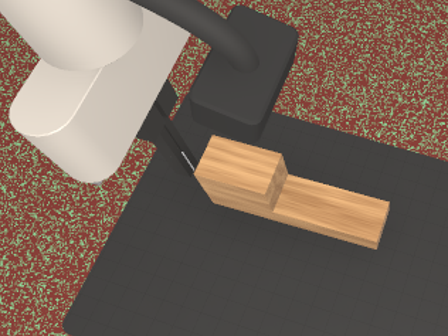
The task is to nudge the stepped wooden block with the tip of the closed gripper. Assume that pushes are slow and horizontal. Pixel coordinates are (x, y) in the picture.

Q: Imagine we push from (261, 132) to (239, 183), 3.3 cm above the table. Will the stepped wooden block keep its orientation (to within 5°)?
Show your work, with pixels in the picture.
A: In the picture, it goes mostly down.
The center of mass is at (276, 191). Projected to the push's height, it's at (273, 182).
The push's line passes left of the center of mass.
Pushing down, left of the center of mass, turns it counterclockwise.
Answer: No
